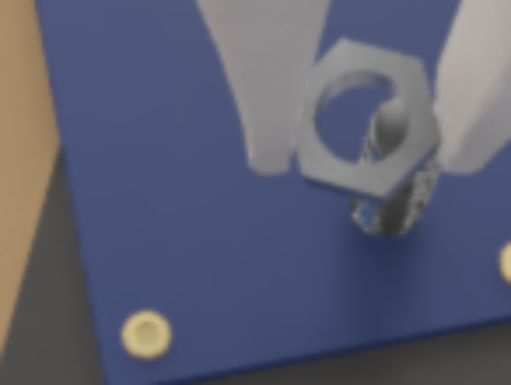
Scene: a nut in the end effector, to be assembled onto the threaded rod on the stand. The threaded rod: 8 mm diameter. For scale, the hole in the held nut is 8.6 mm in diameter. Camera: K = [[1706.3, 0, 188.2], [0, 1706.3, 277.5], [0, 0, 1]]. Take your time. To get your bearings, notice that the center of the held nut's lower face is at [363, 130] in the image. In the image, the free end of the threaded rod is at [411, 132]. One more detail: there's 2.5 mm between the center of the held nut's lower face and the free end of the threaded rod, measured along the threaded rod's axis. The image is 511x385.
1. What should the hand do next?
Tilt the nut's back end 4° right and 10° away from the camera, pivoting on its lower end. Shift the nut 4 mm right and 2 mm away from the camera. Then guide it straight on.
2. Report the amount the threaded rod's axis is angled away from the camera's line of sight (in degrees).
19°
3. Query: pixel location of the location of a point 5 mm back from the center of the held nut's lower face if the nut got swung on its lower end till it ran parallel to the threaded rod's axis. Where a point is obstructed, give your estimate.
[368, 113]
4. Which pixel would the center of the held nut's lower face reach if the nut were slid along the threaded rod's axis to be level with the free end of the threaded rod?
[361, 138]
